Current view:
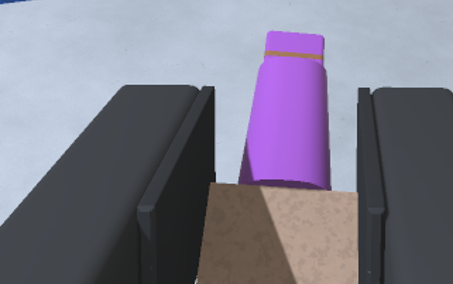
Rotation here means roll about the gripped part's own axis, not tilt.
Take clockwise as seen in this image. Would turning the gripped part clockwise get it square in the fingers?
No
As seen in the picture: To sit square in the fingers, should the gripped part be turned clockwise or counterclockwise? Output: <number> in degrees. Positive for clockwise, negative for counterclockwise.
-6
